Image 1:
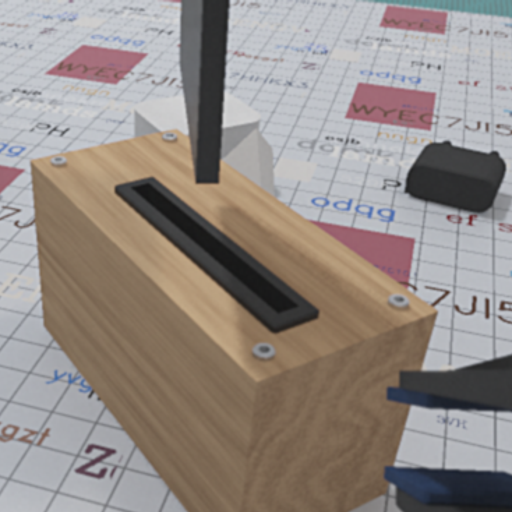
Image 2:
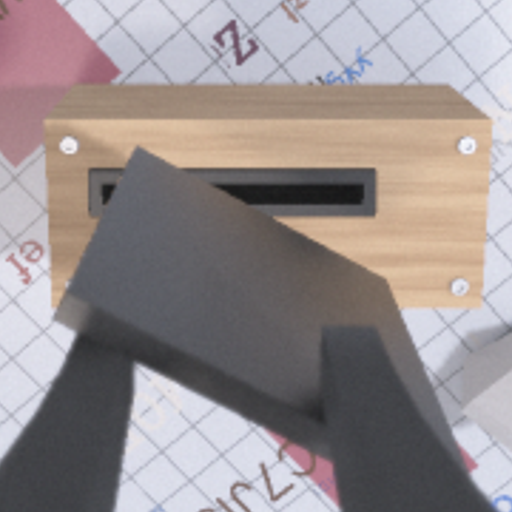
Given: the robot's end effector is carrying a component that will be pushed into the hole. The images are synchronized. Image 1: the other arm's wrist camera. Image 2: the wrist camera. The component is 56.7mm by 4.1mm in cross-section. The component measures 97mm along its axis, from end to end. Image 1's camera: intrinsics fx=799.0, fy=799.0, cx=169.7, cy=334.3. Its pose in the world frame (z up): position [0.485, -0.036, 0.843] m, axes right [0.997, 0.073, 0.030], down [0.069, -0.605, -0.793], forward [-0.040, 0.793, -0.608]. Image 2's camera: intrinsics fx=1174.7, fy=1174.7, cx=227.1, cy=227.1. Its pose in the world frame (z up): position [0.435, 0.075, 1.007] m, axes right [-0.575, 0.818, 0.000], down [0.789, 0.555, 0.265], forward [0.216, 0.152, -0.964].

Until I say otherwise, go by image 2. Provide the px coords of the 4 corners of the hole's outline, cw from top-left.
(101, 182), (363, 182), (363, 205), (101, 205)

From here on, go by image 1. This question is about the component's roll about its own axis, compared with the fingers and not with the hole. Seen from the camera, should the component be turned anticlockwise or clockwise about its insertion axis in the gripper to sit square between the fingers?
Anticlockwise

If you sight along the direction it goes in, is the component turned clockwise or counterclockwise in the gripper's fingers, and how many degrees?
Clockwise, 28.6 degrees

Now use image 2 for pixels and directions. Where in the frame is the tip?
(258, 221)

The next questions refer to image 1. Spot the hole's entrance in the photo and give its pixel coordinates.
(205, 240)

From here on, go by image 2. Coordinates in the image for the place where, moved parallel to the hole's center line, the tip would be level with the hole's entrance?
(255, 190)

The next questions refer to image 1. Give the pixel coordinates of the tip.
(196, 116)

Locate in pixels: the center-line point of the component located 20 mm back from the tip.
(200, 11)

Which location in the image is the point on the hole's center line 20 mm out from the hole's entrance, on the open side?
(211, 152)

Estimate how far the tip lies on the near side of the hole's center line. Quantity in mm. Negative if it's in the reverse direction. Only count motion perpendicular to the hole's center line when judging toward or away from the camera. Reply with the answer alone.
-3.7

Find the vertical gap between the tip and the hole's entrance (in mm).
25.9 mm

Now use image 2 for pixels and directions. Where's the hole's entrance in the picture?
(232, 194)

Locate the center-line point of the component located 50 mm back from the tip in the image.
(263, 296)

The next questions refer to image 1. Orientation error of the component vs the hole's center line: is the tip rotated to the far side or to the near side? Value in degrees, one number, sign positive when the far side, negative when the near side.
1.1

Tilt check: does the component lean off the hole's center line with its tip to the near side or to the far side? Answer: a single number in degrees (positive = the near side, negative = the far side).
-1.1

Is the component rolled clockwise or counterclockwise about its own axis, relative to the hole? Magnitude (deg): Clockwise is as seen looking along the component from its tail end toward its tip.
clockwise, 28.6°

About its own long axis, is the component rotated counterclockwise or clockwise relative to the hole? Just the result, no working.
clockwise

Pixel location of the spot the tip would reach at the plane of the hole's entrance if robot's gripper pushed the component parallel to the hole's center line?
(190, 230)

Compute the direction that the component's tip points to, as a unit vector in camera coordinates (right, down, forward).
[-0.02, 0.78, 0.62]
